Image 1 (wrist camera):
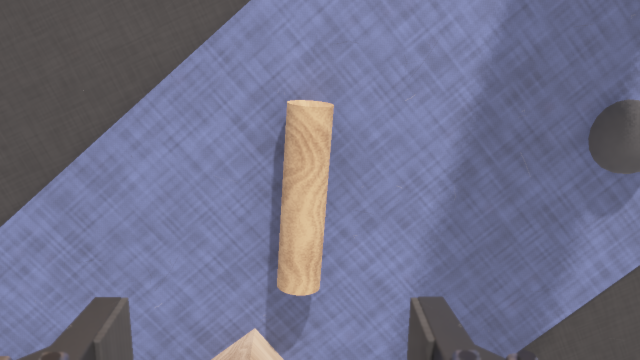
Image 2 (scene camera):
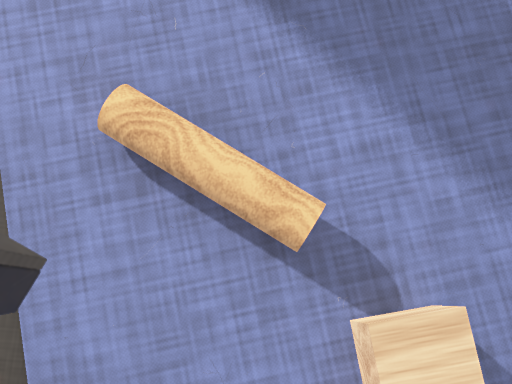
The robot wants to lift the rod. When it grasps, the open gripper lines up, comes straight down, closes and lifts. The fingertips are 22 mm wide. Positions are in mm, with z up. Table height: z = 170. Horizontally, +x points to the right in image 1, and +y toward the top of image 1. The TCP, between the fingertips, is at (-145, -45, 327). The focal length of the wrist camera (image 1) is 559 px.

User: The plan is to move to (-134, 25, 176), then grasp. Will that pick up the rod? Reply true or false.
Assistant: false

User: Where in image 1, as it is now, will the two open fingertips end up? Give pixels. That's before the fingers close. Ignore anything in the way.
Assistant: (220, 70) and (382, 72)

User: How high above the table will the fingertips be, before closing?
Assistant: 6 mm
